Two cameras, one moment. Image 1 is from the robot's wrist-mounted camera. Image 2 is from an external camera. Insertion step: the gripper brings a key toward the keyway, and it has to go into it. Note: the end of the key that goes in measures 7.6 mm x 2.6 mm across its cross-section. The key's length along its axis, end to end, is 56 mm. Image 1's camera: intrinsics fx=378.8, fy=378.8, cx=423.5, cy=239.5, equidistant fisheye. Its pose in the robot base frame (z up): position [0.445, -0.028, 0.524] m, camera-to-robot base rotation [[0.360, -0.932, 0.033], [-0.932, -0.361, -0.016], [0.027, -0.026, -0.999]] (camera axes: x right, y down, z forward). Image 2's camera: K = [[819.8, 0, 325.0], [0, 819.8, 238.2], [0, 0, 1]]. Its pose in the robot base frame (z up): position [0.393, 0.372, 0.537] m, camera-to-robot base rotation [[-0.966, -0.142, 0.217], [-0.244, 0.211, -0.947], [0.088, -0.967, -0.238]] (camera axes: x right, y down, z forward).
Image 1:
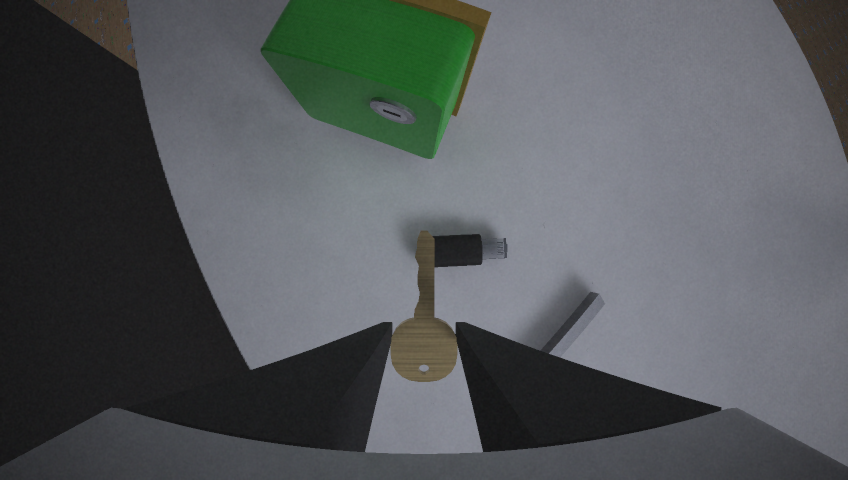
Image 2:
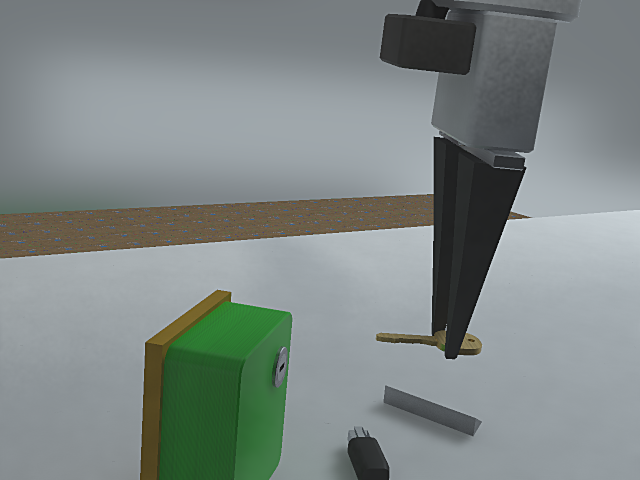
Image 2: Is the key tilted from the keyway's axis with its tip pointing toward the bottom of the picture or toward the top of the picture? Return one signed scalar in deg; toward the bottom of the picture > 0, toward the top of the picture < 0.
6
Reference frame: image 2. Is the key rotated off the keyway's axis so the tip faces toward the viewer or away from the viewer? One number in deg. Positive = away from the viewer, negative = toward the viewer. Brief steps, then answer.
If it were straight, the key would be seen about 82° from end-on
It's seen about 102° from end-on
Its rear end leans 102 - 82 = 20° away from the viewer, so its tip points toward the viewer
Final answer: -20
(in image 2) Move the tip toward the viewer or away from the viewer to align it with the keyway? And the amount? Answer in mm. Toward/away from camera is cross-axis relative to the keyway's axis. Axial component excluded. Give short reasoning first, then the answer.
Image 2: tip at (376, 337), keyway at (281, 367)
Image 1: tip at (424, 230), keyway at (391, 113)
Let g be the gap along the axis, d the offset away from image 2's camera, and s the offset downward in image 2
s ≈ -23.3 mm
In image 2 it looks 45.5 mm out along the axis: 0.97 g + 0.24 d + 0.01 s = 45.5
In image 1 it looks 26.8 mm across the axis (right is positive): 0.98 d - 0.19 s = 26.8
Solving: g = 41.5 mm, d = 22.8 mm
Final answer: toward, 22.8 mm
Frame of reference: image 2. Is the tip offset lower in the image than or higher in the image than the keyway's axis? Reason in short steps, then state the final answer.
Tip at (376, 337), keyway at (281, 367)
Gap along the axis ≈ 41.3 mm
Pushed straight in, it lands at (300, 324)
Its miss has a component of 45.4 px toward the top of the picture
Scale that way ≈ 1.95 px/mm
Offset = 45.4 / 1.95 = 23.3 mm
Final answer: higher
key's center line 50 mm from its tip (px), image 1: (424, 364)
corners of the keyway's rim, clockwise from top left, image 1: (382, 108), (400, 115), (400, 117), (383, 111)
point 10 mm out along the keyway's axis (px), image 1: (382, 134)
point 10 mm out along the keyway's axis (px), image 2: (301, 370)
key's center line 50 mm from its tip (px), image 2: (468, 343)
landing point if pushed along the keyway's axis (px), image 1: (463, 128)
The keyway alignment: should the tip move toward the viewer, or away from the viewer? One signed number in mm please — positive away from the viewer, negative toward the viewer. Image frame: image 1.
15.9
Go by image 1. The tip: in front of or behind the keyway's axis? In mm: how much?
in front, 15.9 mm
